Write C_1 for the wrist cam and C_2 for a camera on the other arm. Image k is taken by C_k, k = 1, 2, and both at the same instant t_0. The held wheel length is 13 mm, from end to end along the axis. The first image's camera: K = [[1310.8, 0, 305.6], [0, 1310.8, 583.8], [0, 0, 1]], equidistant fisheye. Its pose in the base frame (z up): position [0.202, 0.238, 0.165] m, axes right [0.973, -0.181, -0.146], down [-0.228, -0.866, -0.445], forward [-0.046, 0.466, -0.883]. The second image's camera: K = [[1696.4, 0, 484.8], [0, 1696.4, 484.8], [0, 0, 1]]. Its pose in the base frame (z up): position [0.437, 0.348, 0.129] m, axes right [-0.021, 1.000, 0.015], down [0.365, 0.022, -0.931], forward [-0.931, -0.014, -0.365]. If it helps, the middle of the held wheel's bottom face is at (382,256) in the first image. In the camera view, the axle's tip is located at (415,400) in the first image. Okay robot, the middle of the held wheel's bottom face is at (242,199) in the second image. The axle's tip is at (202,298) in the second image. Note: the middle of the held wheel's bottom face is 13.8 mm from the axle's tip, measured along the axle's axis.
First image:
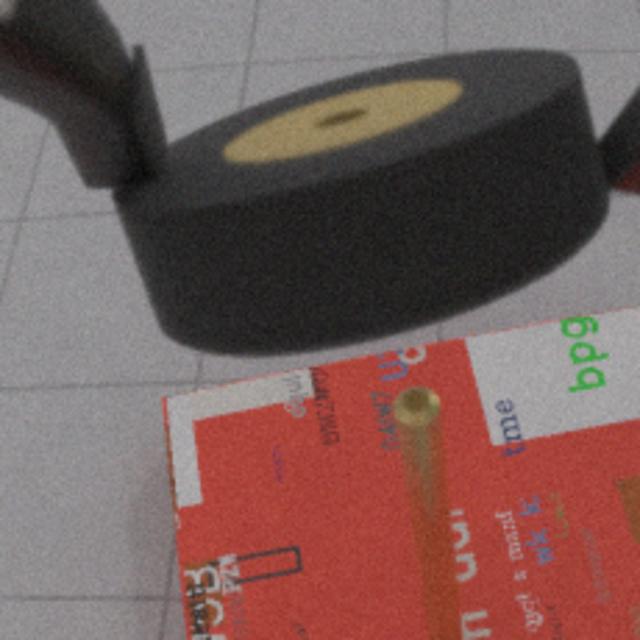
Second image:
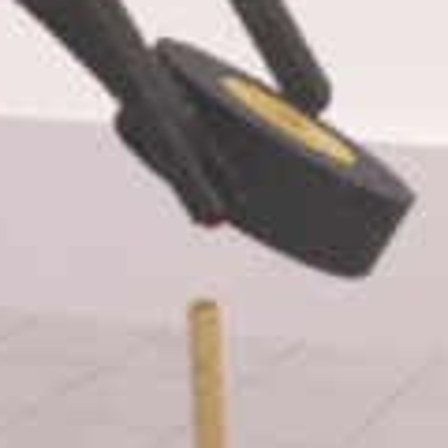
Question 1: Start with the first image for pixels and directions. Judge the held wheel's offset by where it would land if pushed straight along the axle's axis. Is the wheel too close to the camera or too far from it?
Too far

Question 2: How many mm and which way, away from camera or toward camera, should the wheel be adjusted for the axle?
5.8 mm toward the camera.

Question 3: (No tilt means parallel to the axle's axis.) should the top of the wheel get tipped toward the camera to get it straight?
yes

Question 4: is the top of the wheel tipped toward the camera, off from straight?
no

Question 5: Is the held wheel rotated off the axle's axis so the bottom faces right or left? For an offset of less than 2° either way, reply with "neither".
Right

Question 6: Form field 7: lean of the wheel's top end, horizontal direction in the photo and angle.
Left, 7°

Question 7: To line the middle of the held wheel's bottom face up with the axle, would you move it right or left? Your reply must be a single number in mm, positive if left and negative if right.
-1.1

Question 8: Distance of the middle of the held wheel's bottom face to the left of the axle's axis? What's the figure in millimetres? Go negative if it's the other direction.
1.1
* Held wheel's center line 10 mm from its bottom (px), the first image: (350,147)
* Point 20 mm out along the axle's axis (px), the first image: (396,258)
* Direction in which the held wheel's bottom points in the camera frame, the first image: [0.29, 0.82, 0.50]
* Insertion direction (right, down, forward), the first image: [0.15, 0.45, 0.88]
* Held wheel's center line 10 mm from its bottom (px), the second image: (279,136)
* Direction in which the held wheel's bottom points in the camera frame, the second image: [-0.54, 0.80, 0.25]
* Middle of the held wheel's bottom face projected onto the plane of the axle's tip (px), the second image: (245,298)
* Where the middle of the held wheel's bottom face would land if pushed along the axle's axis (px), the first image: (397,352)
